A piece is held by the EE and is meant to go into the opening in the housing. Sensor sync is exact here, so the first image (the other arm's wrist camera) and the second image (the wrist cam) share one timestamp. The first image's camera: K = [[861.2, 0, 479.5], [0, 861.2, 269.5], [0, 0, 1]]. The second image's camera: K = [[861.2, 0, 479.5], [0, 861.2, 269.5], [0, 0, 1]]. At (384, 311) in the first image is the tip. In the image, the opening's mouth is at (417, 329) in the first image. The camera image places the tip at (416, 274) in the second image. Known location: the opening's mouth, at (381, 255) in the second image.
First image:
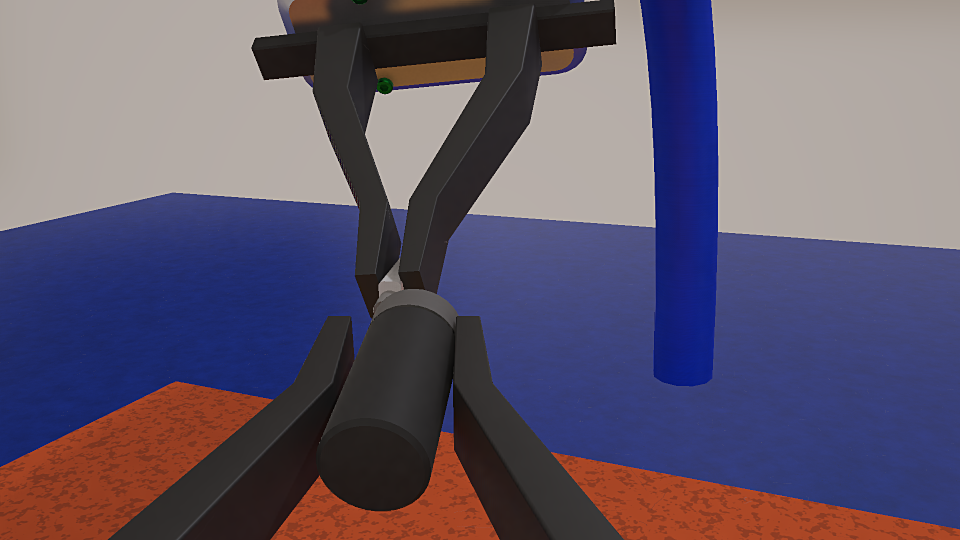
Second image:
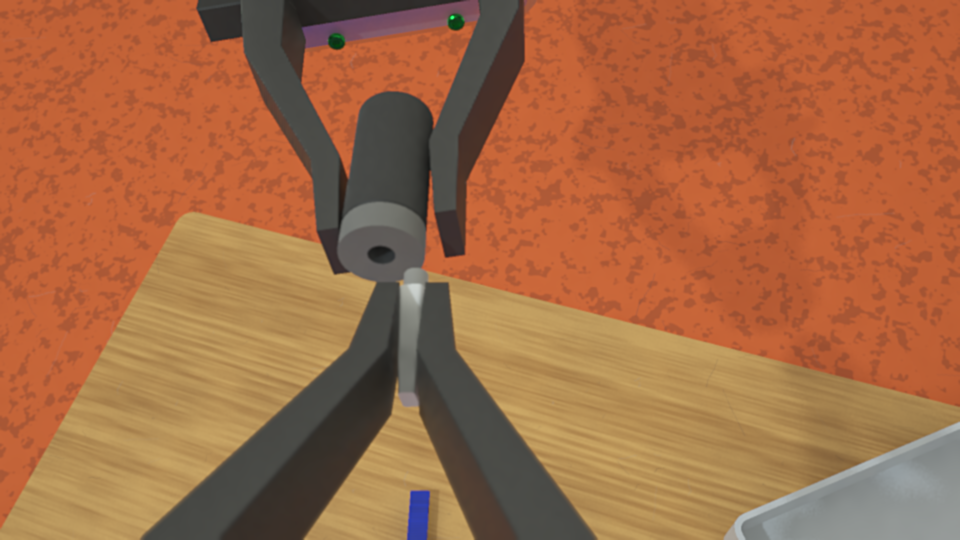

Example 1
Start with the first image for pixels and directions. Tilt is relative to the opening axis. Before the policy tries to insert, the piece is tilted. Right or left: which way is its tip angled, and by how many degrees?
Left, 2 degrees
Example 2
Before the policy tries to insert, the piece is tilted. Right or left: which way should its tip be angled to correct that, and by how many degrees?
Right, 2 degrees
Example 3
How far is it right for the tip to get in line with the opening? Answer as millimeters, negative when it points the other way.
+6.9
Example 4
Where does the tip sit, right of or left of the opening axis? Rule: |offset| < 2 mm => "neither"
left
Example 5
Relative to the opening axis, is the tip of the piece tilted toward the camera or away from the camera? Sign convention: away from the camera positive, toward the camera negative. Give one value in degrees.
-5
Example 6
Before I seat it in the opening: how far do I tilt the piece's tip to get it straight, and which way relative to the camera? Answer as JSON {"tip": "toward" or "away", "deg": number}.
{"tip": "away", "deg": 5}
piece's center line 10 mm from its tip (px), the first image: (395, 291)
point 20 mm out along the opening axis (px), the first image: (433, 280)
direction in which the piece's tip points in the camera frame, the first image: [-0.11, 0.36, -0.93]
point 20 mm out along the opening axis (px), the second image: (372, 340)
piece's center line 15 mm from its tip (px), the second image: (412, 344)
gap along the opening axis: 5.7 mm
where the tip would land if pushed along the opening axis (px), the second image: (418, 251)
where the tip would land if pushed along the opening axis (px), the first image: (378, 326)
